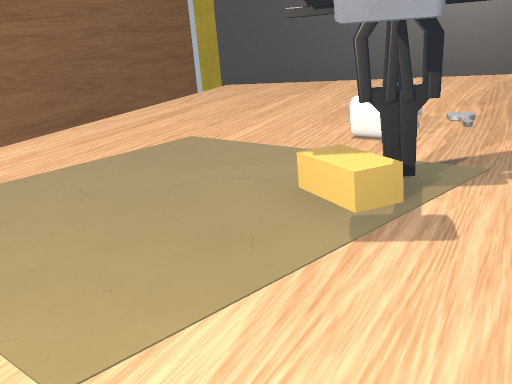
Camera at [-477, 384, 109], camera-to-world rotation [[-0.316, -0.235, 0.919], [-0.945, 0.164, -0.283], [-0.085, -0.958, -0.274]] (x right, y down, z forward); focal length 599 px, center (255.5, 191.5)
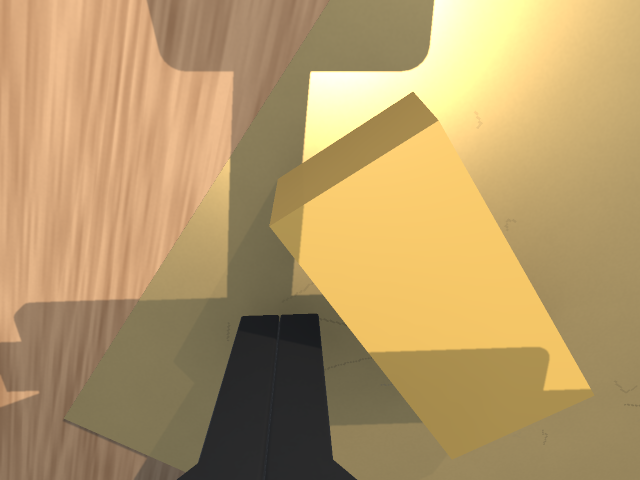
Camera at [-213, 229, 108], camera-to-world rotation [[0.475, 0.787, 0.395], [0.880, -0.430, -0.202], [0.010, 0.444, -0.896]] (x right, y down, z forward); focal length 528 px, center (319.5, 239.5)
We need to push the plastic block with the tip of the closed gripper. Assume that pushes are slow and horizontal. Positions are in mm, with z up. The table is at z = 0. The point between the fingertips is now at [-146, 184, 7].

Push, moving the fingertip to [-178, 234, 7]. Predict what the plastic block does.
It slides, and turns clockwise by about 45° (seen from above).
